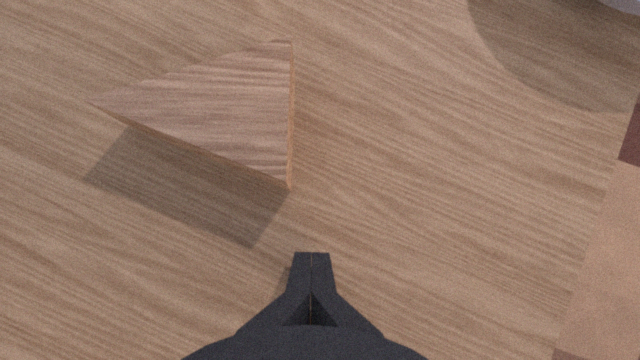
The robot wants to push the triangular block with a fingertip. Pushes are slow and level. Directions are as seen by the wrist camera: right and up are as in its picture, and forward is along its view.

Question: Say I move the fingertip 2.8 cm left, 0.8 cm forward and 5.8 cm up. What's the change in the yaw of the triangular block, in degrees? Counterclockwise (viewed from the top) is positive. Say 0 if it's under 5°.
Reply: 21
